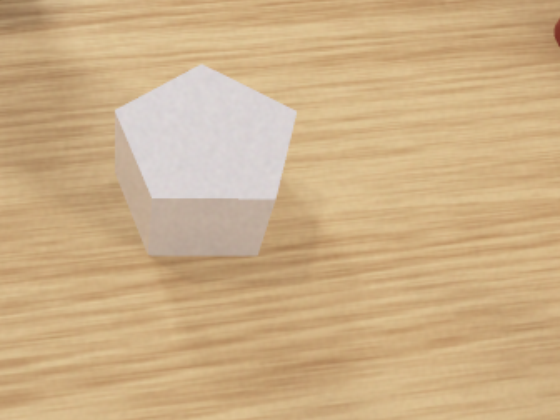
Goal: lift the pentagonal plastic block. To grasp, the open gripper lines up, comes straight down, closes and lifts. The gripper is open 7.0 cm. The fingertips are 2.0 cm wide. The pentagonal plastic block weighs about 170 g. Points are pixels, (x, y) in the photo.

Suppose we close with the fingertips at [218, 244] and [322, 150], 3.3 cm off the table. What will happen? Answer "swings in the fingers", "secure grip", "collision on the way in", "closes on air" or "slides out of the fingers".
slides out of the fingers
